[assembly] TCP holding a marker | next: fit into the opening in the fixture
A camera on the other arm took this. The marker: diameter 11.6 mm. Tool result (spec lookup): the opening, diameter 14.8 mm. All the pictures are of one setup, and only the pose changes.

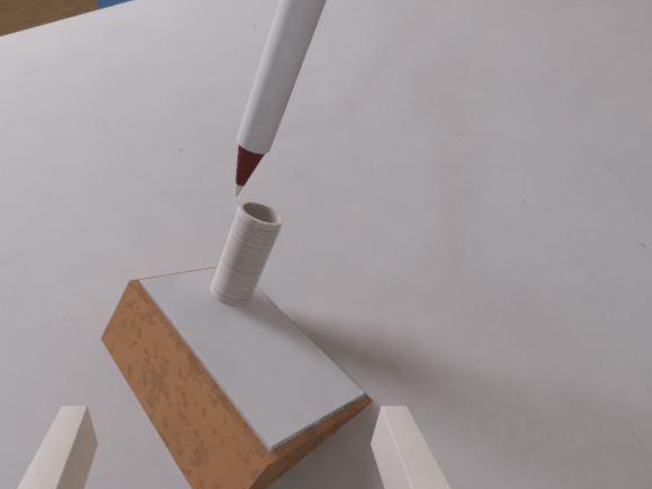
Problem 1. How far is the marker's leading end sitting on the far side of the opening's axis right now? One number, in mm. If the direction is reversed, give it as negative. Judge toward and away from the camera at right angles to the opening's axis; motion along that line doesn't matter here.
-3
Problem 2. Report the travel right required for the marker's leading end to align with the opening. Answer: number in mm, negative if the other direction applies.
11
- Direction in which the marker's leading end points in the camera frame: [-0.28, 0.68, 0.67]

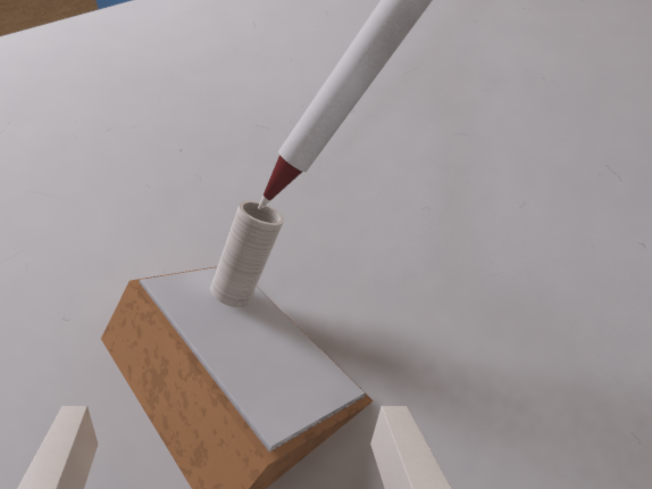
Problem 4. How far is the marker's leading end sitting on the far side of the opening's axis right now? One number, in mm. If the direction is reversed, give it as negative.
-5
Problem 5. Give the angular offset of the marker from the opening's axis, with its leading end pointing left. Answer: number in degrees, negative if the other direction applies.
14
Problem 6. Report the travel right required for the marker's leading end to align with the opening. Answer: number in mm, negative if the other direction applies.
1
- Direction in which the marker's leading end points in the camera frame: [-0.53, 0.70, 0.48]

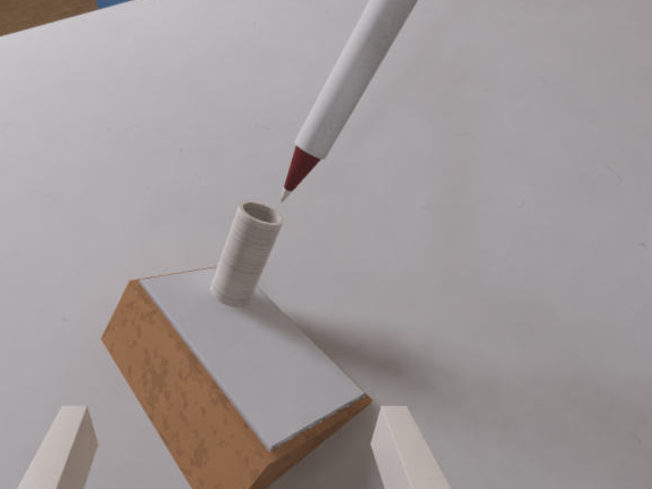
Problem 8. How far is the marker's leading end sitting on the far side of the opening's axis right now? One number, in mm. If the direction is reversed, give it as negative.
-2
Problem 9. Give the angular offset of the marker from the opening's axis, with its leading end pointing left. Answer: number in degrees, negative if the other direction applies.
7
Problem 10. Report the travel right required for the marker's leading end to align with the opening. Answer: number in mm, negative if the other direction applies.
-5
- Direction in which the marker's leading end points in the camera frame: [-0.41, 0.74, 0.53]

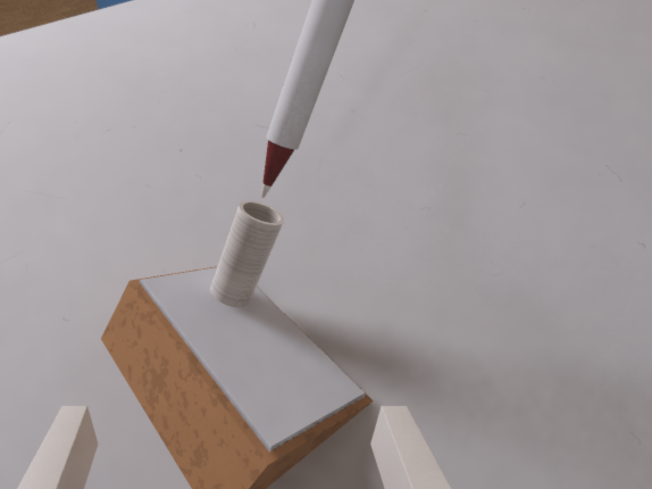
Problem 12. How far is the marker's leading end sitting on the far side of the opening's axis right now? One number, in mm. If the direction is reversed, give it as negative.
0
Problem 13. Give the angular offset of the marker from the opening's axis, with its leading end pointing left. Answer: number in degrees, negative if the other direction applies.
-1
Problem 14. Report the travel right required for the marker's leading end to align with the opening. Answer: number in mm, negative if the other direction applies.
2
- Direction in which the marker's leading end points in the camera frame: [-0.30, 0.82, 0.49]

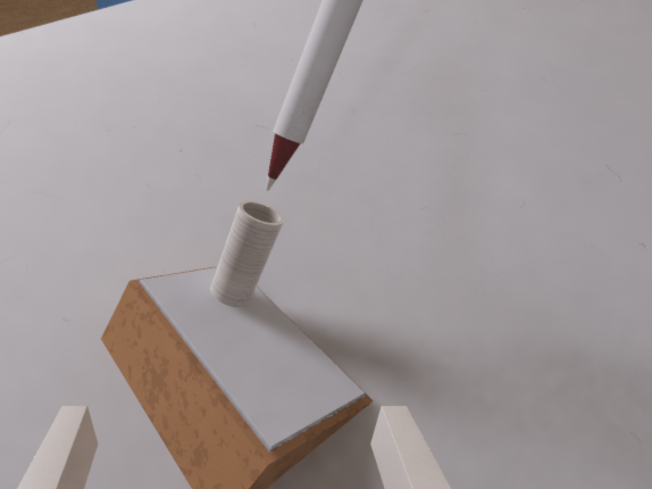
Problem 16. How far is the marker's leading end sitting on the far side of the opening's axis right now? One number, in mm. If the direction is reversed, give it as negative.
6
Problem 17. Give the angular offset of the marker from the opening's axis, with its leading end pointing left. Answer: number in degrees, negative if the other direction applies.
1
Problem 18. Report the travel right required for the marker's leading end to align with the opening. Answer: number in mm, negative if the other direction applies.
1
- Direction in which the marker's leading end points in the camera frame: [-0.33, 0.83, 0.45]
